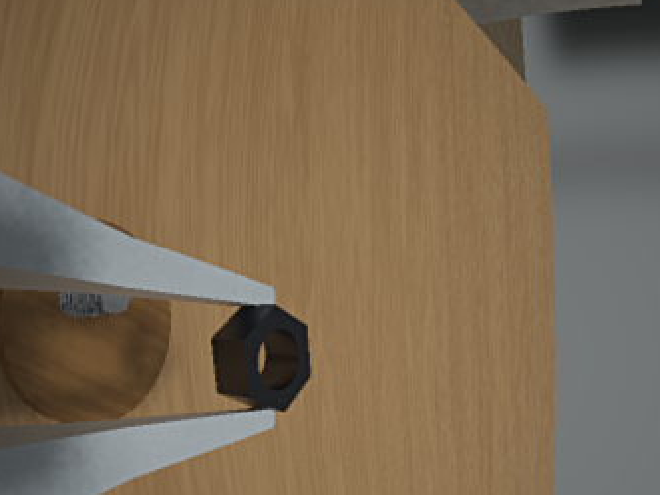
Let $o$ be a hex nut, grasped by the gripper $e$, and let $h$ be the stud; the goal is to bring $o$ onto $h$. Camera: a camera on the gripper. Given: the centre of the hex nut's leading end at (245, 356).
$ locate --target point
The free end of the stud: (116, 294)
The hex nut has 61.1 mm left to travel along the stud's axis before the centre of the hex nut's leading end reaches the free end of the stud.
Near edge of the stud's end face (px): (100, 294)
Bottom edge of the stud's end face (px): (116, 313)
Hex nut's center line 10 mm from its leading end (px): (279, 359)
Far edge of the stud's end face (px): (131, 294)
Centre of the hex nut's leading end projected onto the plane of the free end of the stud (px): (109, 350)
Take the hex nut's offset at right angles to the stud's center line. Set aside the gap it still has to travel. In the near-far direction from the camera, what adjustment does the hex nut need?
Move it farther from the camera.
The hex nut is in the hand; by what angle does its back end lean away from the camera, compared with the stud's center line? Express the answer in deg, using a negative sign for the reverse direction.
0
